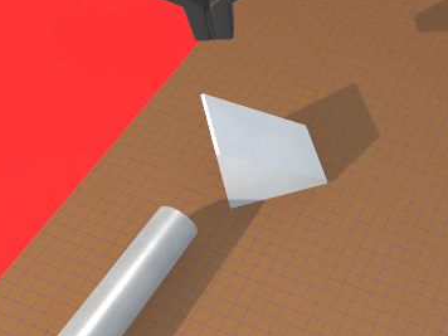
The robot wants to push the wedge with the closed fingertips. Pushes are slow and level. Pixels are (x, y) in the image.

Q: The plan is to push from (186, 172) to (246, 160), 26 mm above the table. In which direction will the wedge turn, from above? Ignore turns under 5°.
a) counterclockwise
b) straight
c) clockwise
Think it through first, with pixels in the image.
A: In the image, it goes mostly right.
The center of mass is at (252, 152). Projected to the push's height, it's at (250, 142).
The push's line passes below the center of mass.
Pushing right, below the center of mass, turns it counterclockwise.
Answer: a
